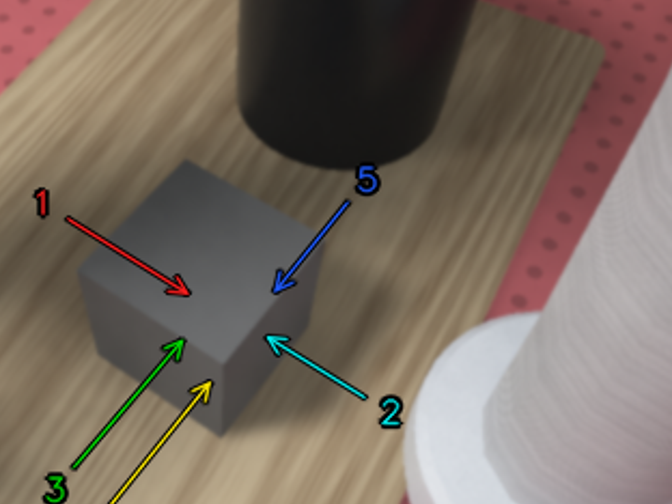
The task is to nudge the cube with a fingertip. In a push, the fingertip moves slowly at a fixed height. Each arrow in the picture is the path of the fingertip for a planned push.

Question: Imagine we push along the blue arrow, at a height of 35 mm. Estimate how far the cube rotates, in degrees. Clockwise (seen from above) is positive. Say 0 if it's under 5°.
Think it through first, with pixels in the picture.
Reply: The push goes from (347, 202) to (275, 290).
In the picture, it goes mostly down.
The center of mass is at (203, 300). Projected to the push's height, it's at (203, 281).
The push's line passes right of the center of mass.
Pushing down, right of the center of mass, turns it clockwise.
Answer: 24
